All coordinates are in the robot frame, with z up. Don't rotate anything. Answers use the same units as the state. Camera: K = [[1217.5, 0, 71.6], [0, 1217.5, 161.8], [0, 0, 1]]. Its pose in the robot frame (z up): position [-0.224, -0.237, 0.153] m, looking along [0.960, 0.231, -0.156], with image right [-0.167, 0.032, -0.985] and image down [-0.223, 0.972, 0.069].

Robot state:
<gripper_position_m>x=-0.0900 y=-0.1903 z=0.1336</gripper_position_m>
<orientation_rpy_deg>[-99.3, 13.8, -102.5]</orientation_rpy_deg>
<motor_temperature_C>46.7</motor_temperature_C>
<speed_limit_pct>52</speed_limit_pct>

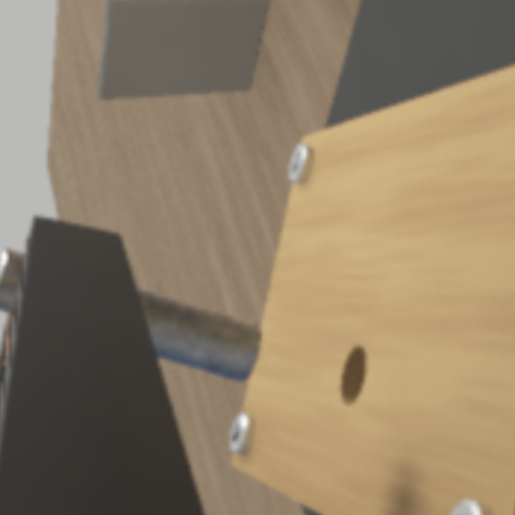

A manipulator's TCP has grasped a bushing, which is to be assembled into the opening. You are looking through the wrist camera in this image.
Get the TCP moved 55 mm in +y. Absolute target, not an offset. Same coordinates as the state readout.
x=-0.0900 y=-0.1353 z=0.1336
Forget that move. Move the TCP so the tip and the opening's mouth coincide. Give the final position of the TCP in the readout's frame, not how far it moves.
x=-0.0801 y=-0.1816 z=0.1164
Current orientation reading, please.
[-99.3, 13.8, -102.5]
